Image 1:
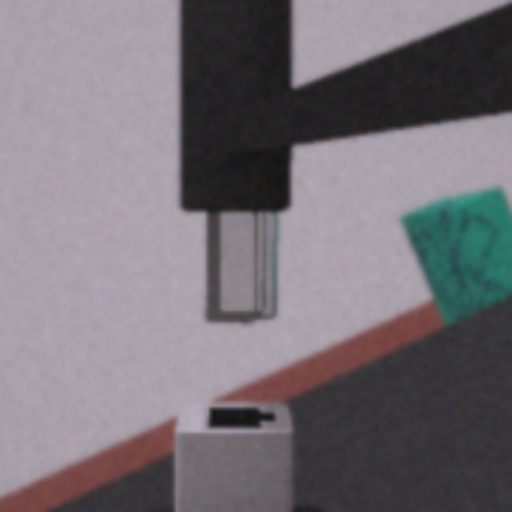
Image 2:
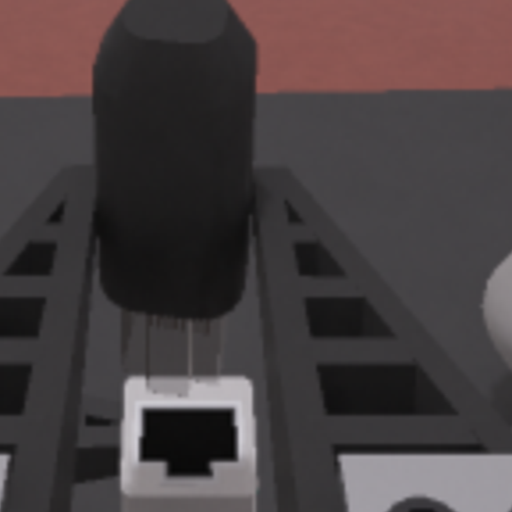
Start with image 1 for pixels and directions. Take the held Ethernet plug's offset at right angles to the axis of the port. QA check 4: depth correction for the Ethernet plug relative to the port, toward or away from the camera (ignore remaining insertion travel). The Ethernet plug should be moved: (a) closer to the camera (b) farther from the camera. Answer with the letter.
b
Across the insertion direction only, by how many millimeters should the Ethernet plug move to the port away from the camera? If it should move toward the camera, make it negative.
+1.8 mm
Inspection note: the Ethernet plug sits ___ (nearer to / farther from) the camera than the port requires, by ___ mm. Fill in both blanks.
Nearer to, 1.8 mm
